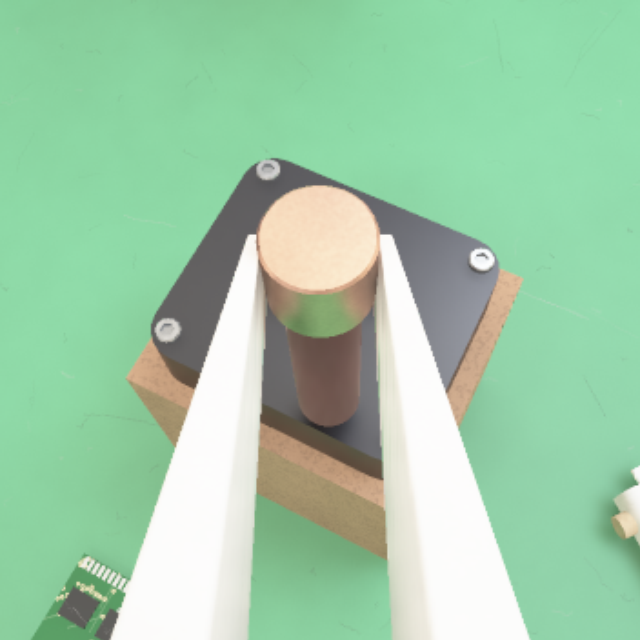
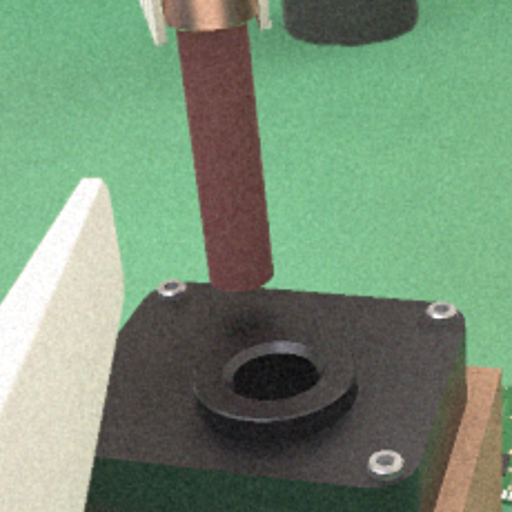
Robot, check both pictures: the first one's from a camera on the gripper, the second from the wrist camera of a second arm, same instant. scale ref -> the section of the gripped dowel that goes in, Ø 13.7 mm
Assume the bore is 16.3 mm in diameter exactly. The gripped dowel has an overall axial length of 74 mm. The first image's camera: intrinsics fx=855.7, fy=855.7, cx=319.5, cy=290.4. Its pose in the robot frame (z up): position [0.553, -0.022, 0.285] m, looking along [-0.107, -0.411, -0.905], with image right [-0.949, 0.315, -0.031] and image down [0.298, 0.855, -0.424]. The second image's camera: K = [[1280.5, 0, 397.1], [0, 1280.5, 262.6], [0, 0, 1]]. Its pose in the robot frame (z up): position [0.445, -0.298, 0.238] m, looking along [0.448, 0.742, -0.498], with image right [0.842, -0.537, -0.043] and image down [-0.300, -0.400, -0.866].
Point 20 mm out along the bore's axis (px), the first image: (321, 218)

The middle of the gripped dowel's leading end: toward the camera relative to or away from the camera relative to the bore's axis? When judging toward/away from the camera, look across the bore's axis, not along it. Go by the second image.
Away
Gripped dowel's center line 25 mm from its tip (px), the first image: (326, 356)
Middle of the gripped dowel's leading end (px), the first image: (328, 396)
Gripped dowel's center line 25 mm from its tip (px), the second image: (228, 168)
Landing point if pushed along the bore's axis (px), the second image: (242, 281)

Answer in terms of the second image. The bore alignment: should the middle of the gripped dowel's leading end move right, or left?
Right

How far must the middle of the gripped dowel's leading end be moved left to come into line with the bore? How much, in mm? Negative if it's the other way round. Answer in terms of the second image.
-4.3
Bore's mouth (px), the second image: (274, 370)
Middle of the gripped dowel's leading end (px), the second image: (241, 275)
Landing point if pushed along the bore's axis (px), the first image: (328, 398)
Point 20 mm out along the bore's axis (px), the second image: (264, 279)
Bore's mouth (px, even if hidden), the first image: (323, 260)
